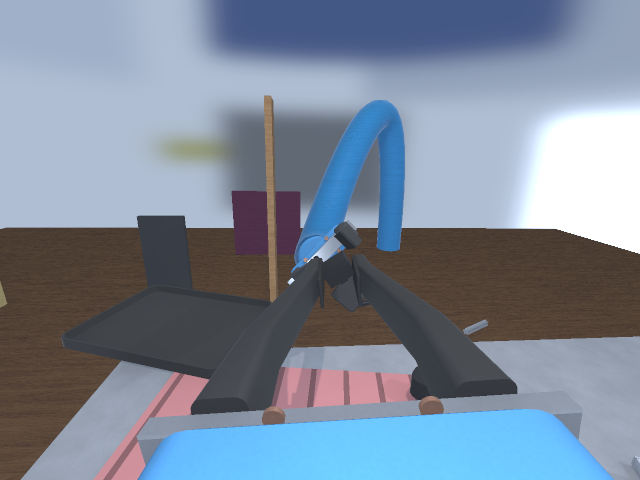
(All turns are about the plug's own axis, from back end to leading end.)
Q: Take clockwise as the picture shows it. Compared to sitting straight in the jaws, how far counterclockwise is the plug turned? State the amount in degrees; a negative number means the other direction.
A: 29
